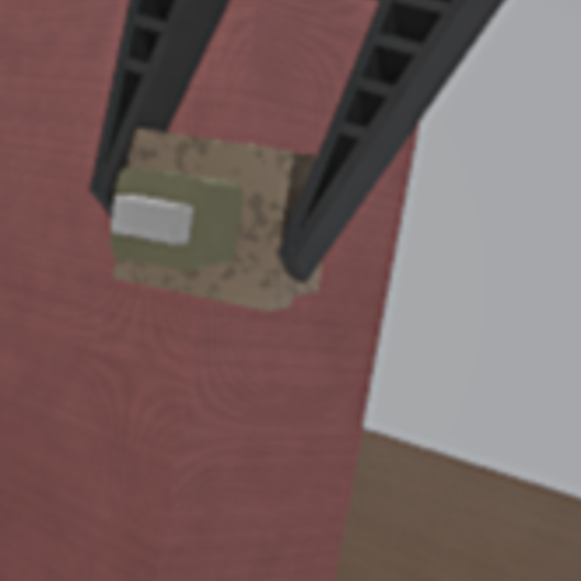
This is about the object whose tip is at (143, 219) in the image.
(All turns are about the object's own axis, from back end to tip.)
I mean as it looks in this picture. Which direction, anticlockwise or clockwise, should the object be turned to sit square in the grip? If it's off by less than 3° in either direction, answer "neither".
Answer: Clockwise
